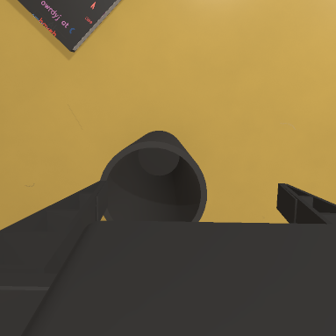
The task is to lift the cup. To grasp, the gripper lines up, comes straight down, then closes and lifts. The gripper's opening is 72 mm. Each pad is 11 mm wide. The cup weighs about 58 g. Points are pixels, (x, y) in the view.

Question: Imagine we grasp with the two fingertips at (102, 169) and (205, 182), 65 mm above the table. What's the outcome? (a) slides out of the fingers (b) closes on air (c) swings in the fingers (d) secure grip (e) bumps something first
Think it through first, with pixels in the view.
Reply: Way in: clear.
The fingers overlap it by 48 mm from their tips.
Width at the pads: 58 mm
Once gripped, the pads press on it head-on.
Weight: about 58 g
Center of mass: (156, 170), 3 mm horizontally from the middle of where it's gripped
The pads can hold that.
Answer: d
